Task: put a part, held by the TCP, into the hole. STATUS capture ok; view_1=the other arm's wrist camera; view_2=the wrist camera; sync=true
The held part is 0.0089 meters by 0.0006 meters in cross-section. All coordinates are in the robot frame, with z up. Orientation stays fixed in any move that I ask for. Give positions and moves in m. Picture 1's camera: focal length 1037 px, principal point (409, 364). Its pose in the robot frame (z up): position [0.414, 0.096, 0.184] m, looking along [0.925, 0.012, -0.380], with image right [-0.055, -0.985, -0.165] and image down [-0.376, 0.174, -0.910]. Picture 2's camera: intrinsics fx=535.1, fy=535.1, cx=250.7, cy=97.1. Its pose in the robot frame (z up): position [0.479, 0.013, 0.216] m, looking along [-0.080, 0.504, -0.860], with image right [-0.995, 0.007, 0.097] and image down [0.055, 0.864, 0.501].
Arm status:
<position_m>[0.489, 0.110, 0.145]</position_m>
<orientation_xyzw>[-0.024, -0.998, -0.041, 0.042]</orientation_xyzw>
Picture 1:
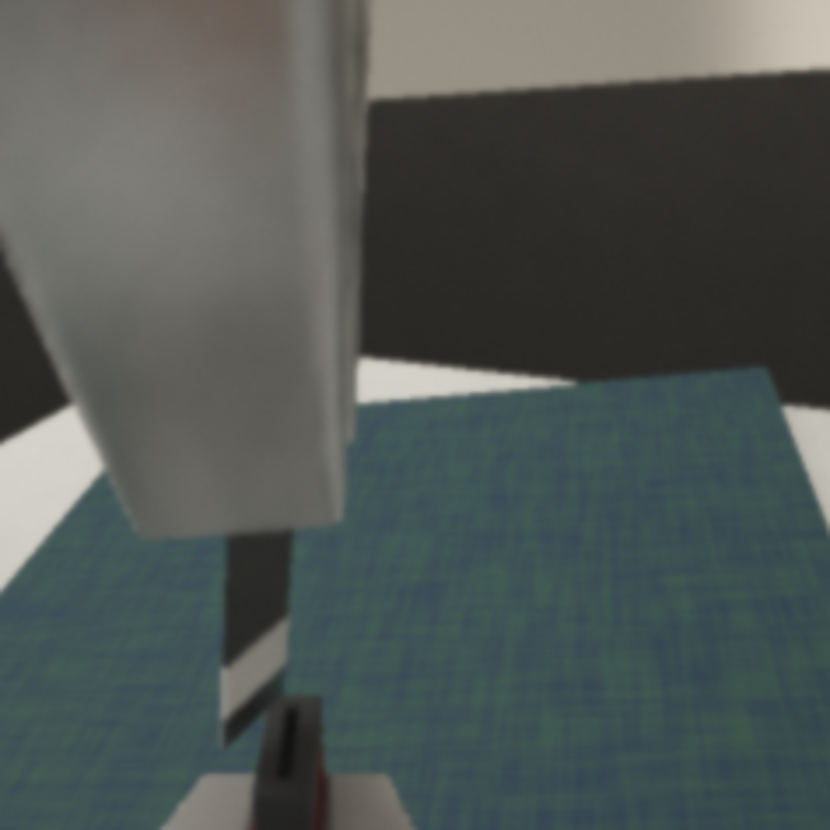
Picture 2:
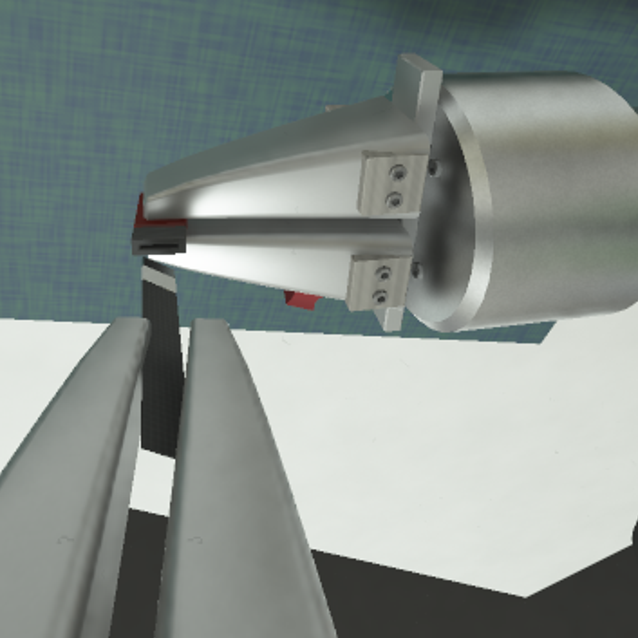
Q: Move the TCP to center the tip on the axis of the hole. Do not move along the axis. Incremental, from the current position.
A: [0.000, -0.003, -0.001]
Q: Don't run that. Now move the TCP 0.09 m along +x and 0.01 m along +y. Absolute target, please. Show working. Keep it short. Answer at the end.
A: Now at [0.489, 0.110, 0.145]
Move by [0.090, 0.010, 0.000]
x: 0.489 + 0.090 = 0.579
y: 0.110 + 0.010 = 0.120
z: 0.145 + 0.000 = 0.145
Final answer: [0.579, 0.120, 0.145]
